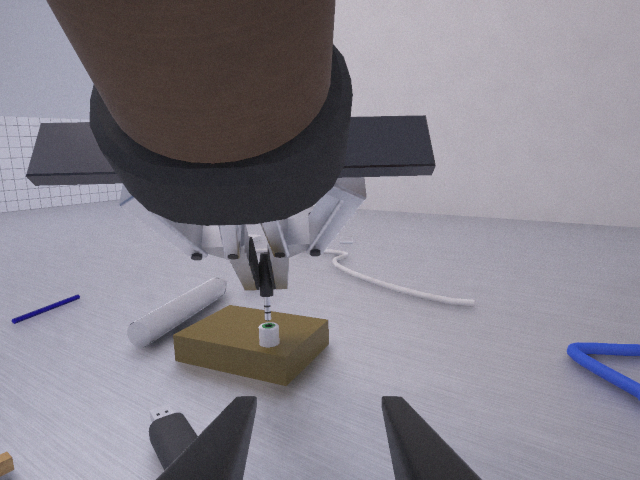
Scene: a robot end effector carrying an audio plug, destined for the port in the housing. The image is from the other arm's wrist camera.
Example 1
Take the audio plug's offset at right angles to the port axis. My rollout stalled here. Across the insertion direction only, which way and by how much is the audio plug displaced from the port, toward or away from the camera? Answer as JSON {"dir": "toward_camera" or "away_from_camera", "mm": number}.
{"dir": "away_from_camera", "mm": 2.3}

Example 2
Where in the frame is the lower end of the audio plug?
(268, 319)

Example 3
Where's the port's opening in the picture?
(268, 325)

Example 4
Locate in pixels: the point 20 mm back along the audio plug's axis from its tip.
(266, 284)

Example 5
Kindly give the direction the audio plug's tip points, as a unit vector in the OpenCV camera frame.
[0.02, 0.98, 0.20]

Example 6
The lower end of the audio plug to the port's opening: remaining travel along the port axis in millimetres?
2.4 mm

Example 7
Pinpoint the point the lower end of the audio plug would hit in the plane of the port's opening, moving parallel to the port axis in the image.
(268, 324)

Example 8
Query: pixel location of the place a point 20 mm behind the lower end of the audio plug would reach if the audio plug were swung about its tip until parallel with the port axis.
(266, 284)
